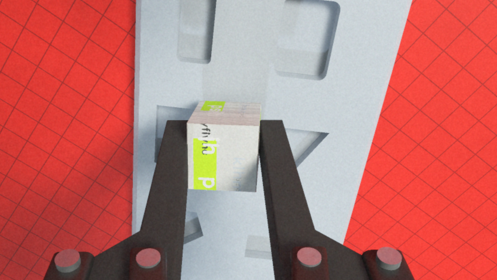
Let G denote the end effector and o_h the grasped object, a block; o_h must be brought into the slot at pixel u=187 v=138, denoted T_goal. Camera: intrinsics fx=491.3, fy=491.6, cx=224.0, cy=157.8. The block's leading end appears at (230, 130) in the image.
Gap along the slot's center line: 5 mm
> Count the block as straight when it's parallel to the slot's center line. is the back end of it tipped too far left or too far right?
left
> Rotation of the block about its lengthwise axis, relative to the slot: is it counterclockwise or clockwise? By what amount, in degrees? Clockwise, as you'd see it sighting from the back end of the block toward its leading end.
Counterclockwise, 6 degrees
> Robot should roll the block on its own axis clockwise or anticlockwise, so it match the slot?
clockwise
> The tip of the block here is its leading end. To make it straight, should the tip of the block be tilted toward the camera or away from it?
The tip should be tilted 8° toward the camera.
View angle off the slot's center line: 27 degrees
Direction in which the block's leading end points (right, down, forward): [0.10, -0.35, 0.93]
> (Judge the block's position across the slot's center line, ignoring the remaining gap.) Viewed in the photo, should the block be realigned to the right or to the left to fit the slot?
Left
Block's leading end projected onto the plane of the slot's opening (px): (230, 124)
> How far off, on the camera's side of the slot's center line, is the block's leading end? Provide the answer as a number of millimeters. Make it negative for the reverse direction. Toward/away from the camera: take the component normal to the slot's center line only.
+7
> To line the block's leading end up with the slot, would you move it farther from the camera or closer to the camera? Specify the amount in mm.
Farther, 7 mm
